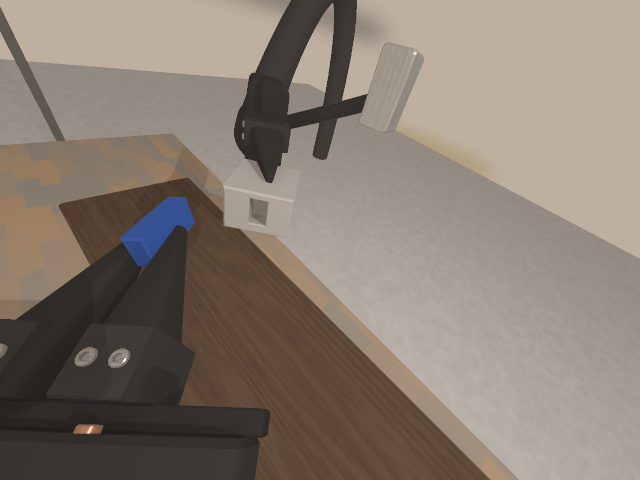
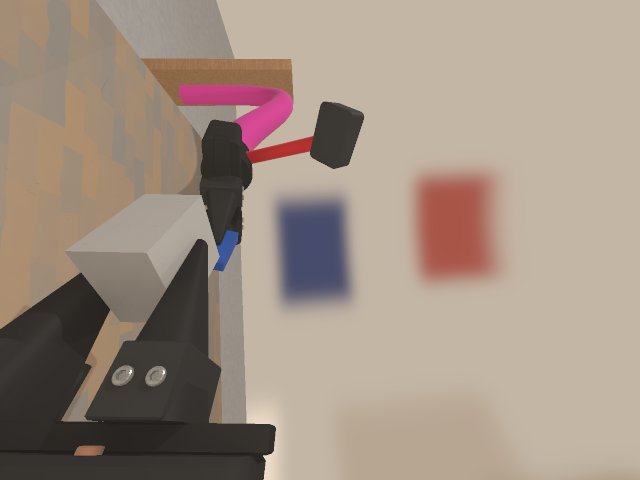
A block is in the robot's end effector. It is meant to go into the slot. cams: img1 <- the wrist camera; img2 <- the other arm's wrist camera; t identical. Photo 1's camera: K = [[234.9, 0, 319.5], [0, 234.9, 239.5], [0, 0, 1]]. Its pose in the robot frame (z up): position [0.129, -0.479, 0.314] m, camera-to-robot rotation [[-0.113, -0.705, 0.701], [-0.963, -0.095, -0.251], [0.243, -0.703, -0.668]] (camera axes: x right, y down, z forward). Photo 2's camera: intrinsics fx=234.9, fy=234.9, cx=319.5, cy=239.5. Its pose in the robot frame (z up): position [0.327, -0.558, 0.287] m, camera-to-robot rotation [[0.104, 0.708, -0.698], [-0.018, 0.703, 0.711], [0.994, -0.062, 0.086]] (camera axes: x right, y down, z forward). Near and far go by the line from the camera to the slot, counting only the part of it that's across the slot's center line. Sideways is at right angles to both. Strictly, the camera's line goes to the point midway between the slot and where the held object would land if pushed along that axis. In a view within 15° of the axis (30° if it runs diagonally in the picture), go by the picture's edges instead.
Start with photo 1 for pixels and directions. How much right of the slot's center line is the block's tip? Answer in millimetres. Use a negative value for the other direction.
-30.2

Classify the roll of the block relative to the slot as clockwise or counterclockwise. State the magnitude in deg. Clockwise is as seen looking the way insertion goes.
13° counterclockwise

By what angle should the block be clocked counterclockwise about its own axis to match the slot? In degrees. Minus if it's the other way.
-13

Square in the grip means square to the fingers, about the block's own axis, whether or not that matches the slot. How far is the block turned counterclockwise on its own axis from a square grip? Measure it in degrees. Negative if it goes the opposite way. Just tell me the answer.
3
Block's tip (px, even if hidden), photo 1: (182, 209)
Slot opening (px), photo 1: (257, 213)
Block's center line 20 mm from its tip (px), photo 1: (160, 232)
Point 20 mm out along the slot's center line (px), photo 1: (247, 234)
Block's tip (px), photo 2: (211, 265)
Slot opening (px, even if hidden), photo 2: (188, 227)
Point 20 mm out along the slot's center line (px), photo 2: (204, 208)
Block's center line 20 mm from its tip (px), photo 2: (222, 246)
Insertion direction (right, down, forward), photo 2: [0.00, 0.59, -0.81]
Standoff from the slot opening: 9.1 mm
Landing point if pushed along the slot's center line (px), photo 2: (205, 276)
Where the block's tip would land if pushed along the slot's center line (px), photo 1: (191, 200)
